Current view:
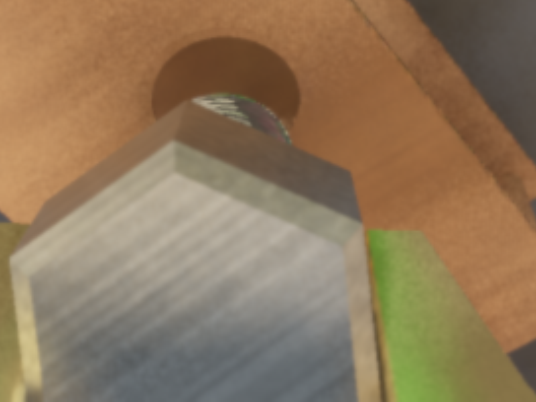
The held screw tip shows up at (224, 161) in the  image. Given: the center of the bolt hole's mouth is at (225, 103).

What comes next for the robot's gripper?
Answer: Tilt the held screw's rear end 2.3° right and 21.4° away from the camera, pivoting on its tip. Shift the held screw 3.8 mm towards the camera. Then guide it straight in.

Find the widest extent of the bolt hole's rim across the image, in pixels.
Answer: 149 px

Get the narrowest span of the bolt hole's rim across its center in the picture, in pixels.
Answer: 124 px

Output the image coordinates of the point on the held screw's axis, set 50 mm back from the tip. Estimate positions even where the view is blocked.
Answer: (202, 301)

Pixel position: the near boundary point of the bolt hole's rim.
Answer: (226, 39)

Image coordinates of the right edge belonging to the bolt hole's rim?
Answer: (300, 104)

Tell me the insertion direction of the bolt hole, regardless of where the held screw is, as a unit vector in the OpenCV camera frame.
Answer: [-0.01, -0.43, 0.90]

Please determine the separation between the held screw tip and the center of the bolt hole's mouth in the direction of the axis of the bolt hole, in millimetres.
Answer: 8.2 mm

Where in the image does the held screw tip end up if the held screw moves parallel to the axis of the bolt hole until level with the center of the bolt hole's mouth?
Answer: (224, 126)
